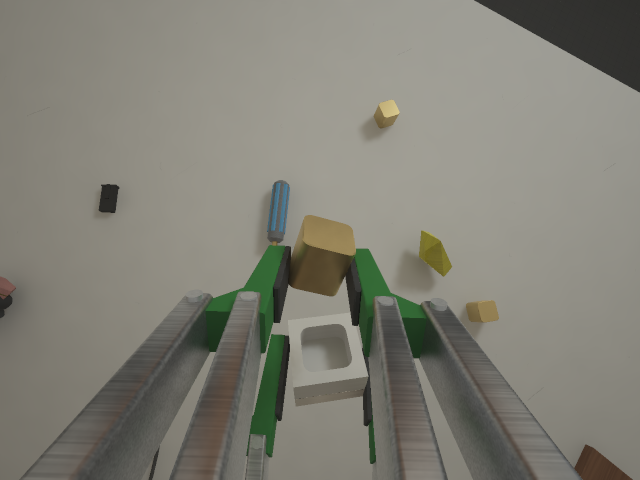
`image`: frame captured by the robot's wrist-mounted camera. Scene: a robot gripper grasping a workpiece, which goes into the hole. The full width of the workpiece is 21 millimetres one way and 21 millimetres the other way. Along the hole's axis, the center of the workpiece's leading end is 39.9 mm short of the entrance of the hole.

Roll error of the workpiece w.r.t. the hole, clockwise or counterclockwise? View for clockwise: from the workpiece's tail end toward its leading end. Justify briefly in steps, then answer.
Across its leading end, its midline runs from [289, 270] to [335, 280]
Matched to the hole, that would run from [289, 273] to [334, 278]
So it's rolled about 10° clockwise
=> Clockwise
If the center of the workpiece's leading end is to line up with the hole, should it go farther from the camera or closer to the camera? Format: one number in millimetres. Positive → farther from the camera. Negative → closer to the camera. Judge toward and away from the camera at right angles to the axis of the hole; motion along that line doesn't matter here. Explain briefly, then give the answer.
Leading end at [312, 275], hole at [325, 346]
Gap along the axis ≈ 39.9 mm
Pushed straight in, it lands at [313, 325]
Its miss has a component of 20.8 px farther from the camera
Scale that way ≈ 1.83 px/mm
Offset = 20.8 / 1.83 = 11.4 mm
=> -11.4
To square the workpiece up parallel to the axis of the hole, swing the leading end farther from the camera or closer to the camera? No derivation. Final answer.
Farther
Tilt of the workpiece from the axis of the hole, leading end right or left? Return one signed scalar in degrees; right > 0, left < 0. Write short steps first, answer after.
Leading end at [312, 275]
20 mm back along its center line: [327, 239]
If it were straight, that would be at [312, 242]
The difference has a component of 15.0 px right
At about 2.59 px/mm, that's 15.0 / 2.59 = 5.8 mm
Its tail end leans asin(5.8 / 20) = 17° that way, so its leading end points left
=> -17
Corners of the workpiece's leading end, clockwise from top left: [291, 255], [334, 265], [336, 297], [287, 287]
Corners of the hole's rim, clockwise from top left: [299, 328], [344, 322], [353, 366], [304, 373]
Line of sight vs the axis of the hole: 27°
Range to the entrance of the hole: 16.4 cm
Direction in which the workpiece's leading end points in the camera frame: [-0.30, 0.78, 0.55]
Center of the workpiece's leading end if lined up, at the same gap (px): [327, 297]
